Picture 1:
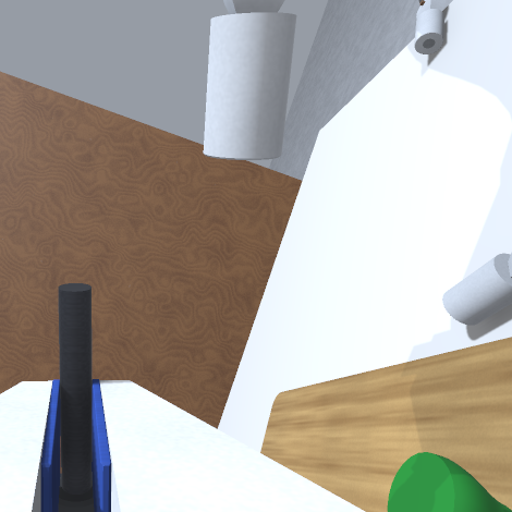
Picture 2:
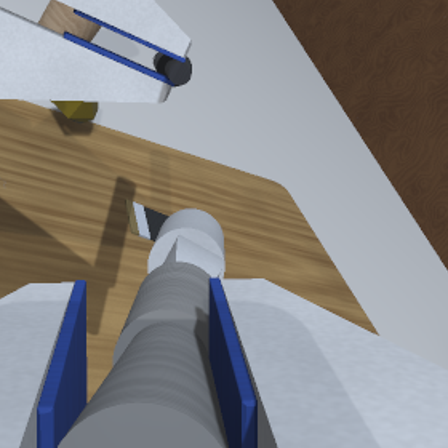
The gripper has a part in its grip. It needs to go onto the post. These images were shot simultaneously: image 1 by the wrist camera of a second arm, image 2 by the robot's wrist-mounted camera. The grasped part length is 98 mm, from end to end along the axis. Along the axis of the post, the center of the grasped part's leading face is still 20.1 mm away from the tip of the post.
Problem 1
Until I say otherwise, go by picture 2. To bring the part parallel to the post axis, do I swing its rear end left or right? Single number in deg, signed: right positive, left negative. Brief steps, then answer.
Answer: Leading end at (191, 241)
50 mm back along its center line: (177, 313)
If it were straight, that would be at (212, 335)
The difference has a component of 35.0 px left
At about 7.19 px/mm, that's 35.0 / 7.19 = 4.9 mm
Its rear end leans asin(4.9 / 50) = 6° that way, so its leading end points right
=> 6
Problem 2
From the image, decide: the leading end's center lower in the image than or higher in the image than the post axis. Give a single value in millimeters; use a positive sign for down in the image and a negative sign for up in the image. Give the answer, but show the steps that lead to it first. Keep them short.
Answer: Leading end at (191, 241), post at (180, 74)
Gap along the axis ≈ 20.1 mm
Pushed straight on, it lands at (186, 218)
Its miss has a component of 144.7 px down in the image
Scale that way ≈ 4.32 px/mm
Offset = 144.7 / 4.32 = 33.5 mm
=> 33.5
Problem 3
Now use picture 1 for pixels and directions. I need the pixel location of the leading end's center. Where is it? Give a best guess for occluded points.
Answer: (241, 155)
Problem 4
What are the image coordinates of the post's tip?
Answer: (74, 287)
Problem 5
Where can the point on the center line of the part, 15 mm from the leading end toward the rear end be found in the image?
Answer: (249, 64)
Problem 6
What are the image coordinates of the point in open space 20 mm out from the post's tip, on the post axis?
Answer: (73, 156)
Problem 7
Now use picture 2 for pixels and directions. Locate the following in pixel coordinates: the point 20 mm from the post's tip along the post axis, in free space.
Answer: (184, 78)
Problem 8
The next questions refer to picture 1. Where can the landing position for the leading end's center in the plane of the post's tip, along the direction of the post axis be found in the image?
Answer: (234, 264)
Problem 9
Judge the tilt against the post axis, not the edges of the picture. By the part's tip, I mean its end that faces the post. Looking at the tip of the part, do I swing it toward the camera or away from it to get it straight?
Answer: Toward
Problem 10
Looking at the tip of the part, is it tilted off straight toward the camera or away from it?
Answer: Away
